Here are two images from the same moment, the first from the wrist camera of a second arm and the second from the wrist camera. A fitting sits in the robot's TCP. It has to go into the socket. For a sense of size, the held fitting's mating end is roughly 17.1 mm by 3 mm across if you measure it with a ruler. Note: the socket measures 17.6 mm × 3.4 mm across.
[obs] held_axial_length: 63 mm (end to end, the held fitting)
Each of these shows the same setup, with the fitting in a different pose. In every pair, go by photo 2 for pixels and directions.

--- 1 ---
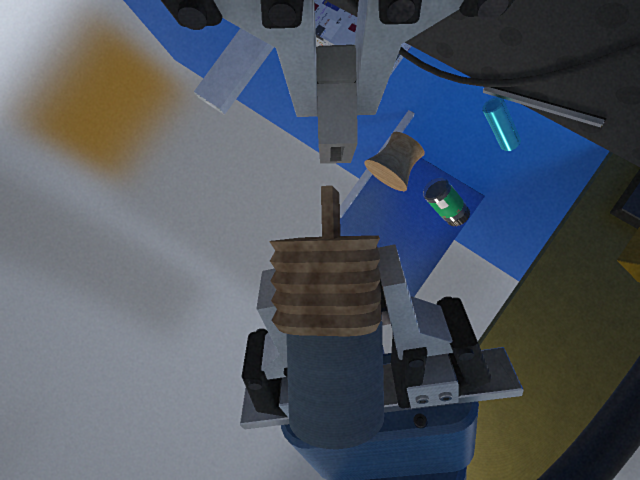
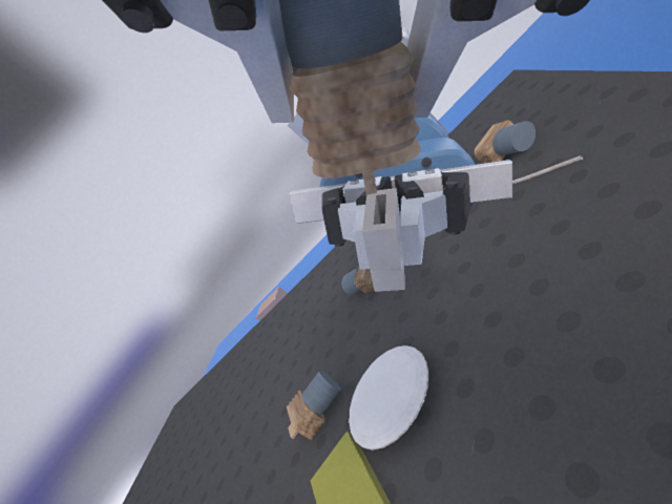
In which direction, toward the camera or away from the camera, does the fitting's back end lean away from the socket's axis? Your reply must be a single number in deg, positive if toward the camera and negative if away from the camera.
0.4
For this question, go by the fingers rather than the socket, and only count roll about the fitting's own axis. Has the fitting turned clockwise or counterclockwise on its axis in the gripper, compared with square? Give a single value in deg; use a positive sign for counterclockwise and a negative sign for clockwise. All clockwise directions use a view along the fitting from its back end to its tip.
-0.1
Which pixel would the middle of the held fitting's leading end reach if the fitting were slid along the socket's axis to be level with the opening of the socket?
(374, 209)
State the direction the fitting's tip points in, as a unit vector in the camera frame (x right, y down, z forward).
[0.21, 0.79, 0.58]

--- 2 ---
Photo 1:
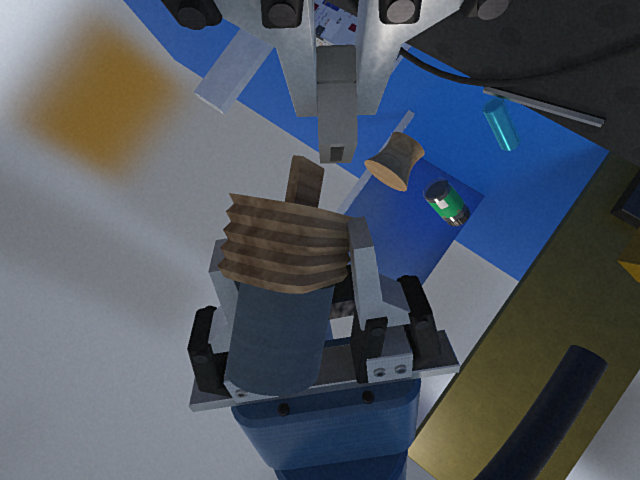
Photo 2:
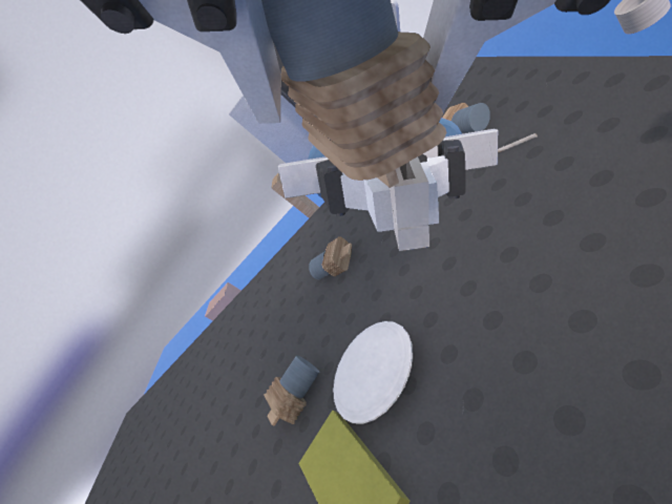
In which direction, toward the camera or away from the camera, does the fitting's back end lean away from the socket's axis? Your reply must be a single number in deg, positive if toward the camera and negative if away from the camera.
2.9
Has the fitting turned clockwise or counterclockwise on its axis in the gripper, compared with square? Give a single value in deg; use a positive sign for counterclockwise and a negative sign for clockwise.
21.0
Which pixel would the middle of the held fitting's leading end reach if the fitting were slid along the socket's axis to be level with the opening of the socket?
(381, 177)
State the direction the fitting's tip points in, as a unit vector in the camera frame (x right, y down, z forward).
[0.36, 0.71, 0.61]

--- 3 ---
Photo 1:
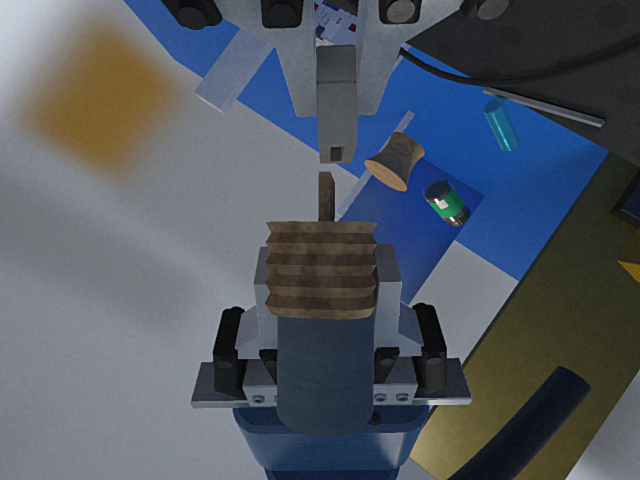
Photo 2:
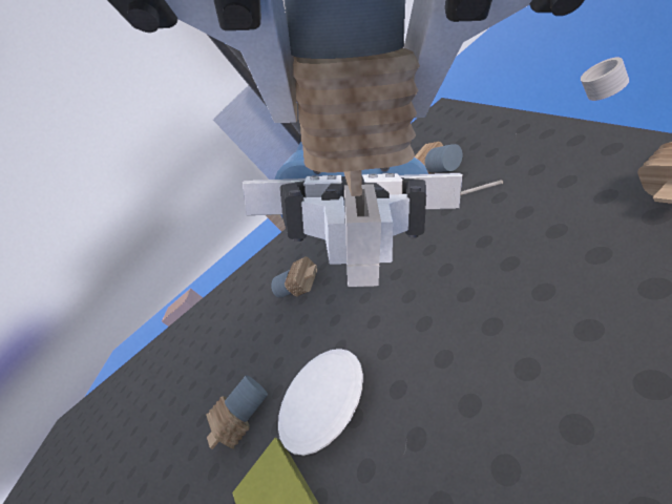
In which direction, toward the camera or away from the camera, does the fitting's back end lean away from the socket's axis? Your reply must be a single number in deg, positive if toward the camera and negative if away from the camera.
-1.2
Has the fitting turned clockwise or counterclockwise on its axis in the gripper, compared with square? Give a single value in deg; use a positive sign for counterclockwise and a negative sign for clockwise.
5.3
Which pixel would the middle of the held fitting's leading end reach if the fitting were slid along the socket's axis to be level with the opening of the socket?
(352, 202)
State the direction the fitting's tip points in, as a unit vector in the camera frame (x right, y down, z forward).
[0.07, 0.82, 0.57]

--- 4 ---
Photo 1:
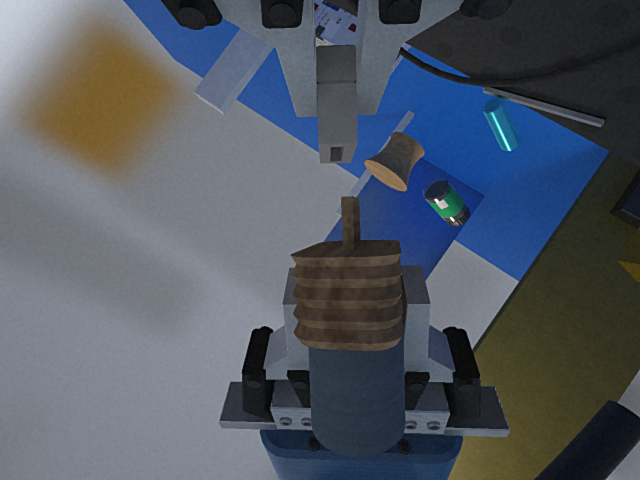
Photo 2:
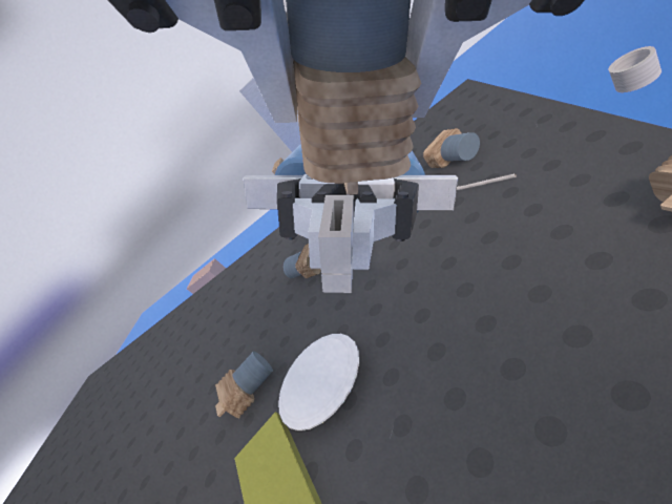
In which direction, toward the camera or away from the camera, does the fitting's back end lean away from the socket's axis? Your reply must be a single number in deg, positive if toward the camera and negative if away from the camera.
2.9
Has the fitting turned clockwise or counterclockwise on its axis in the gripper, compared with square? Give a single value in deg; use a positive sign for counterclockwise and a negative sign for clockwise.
6.4
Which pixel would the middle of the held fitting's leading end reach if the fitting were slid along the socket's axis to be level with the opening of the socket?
(348, 213)
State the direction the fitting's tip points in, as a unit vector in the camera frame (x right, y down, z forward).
[0.02, 0.74, 0.68]
